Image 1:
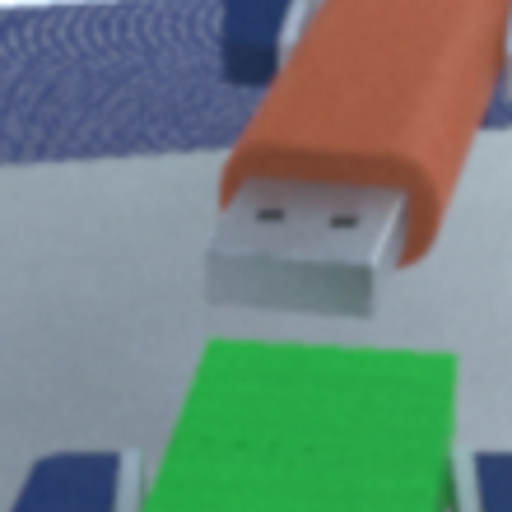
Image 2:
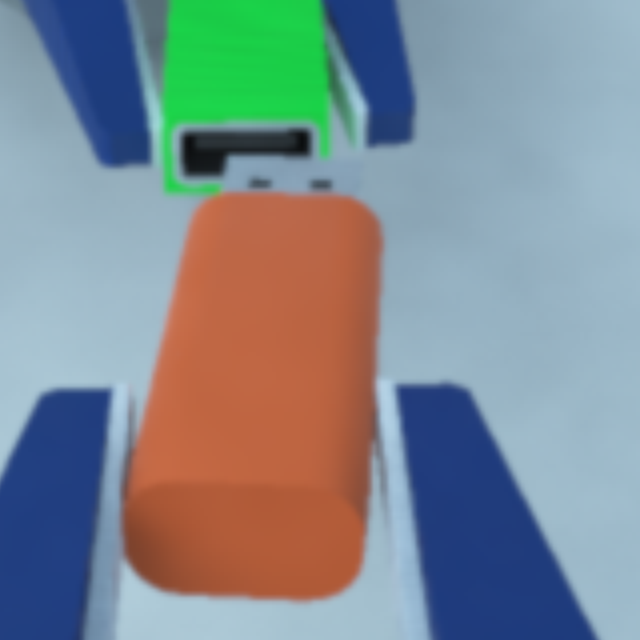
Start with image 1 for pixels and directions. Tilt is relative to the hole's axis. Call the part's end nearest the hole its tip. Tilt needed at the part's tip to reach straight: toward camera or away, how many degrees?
Toward, 3°

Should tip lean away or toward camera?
toward

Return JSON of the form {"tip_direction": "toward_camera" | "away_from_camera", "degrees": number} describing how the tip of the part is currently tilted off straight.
{"tip_direction": "away_from_camera", "degrees": 3}

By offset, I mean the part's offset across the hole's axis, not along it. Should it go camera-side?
No.

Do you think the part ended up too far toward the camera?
Yes

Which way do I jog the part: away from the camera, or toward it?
away

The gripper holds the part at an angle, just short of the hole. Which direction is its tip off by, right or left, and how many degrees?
Left, 4 degrees

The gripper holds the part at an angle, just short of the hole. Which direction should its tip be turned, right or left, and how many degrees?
Right, 4 degrees

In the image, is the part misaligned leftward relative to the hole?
Yes
